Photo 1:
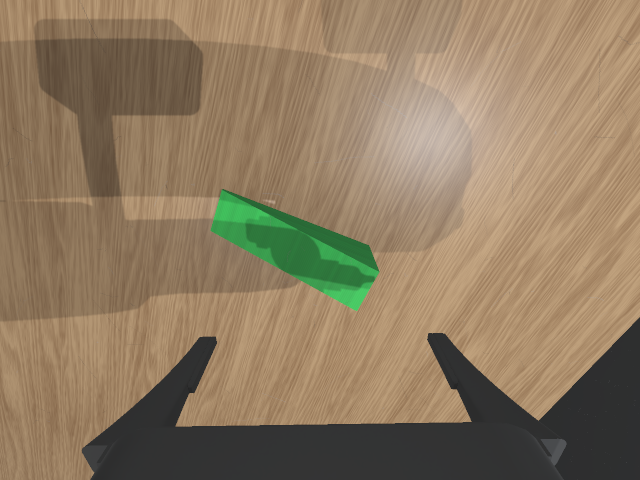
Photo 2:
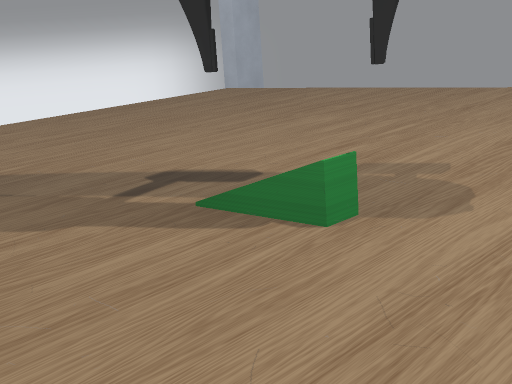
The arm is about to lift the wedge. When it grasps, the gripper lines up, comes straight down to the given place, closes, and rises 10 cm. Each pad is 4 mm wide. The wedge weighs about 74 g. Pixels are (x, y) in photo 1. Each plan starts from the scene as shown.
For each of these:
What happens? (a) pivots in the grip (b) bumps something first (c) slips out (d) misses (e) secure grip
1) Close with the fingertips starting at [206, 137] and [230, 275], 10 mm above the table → d
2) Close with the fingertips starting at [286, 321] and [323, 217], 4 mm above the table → e
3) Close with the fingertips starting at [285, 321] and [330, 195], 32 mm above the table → d
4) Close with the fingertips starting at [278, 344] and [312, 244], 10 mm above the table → b
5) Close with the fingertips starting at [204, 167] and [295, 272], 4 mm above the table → c
